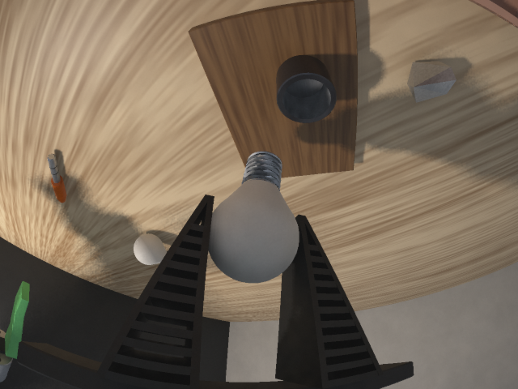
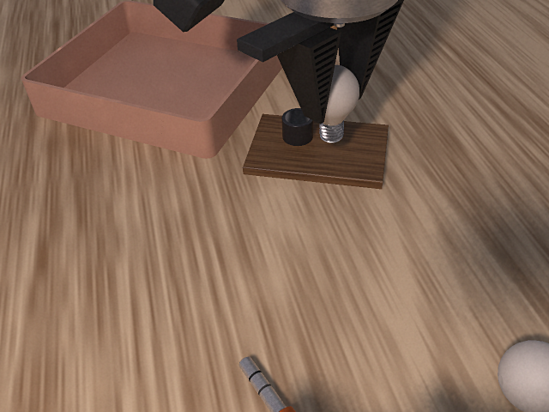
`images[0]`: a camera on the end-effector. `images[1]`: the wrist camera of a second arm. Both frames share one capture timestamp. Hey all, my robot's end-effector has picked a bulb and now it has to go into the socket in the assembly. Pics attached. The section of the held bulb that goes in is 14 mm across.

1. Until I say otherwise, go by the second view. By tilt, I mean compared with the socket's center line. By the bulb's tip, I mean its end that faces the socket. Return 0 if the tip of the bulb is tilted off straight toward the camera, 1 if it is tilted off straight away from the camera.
1

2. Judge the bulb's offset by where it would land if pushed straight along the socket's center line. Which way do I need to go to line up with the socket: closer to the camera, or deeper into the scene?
Deeper into the scene.

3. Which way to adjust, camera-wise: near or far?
Far.

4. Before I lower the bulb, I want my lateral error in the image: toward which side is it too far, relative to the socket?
The right.

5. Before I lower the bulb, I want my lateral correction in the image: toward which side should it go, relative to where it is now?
The left.

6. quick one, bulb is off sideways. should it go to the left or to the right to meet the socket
to the left
